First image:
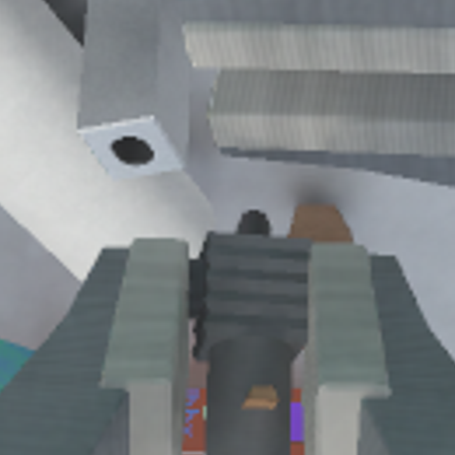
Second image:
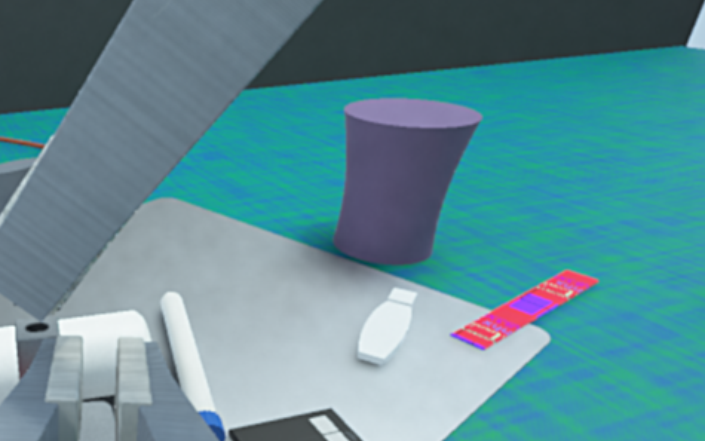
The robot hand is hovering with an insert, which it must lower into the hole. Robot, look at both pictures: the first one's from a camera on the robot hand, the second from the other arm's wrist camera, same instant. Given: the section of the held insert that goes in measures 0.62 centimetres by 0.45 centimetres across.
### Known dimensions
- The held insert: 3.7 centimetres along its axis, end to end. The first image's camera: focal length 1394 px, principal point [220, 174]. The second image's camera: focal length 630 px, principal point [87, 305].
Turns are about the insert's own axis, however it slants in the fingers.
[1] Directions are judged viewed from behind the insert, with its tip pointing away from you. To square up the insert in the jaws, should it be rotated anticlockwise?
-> yes
